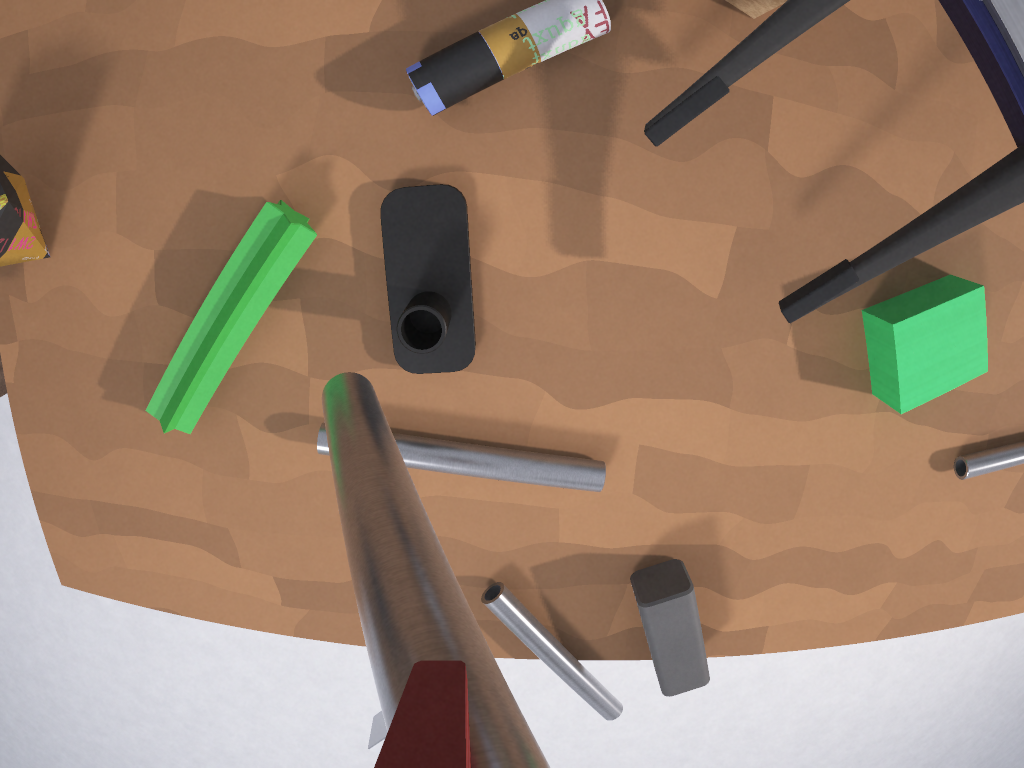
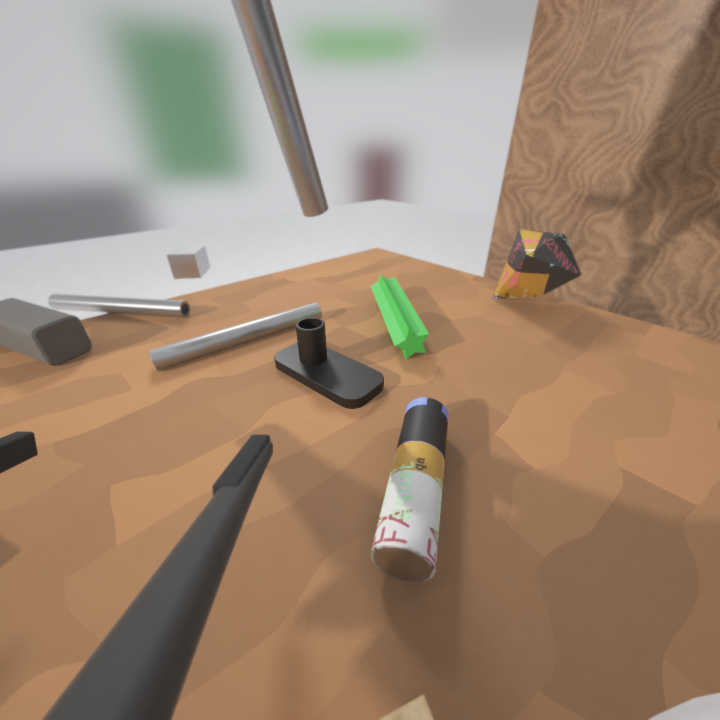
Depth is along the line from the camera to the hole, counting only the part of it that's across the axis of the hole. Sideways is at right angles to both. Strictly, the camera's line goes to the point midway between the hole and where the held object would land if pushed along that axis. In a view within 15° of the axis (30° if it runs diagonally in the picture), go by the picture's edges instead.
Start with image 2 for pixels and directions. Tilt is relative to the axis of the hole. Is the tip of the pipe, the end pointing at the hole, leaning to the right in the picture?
Yes
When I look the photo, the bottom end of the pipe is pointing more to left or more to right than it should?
right
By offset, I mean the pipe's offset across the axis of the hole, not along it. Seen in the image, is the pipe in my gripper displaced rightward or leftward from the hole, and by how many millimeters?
Rightward, 7.3 mm
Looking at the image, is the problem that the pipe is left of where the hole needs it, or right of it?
It's right of it.
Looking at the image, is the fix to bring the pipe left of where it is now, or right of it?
The fix is to bring it left.
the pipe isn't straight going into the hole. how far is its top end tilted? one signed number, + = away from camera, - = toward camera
-13°
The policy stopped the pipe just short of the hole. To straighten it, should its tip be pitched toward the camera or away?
Its tip should be pitched toward the camera.
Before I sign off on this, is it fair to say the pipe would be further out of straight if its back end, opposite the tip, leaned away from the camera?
No
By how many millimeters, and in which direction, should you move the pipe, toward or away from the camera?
7.3 mm toward the camera
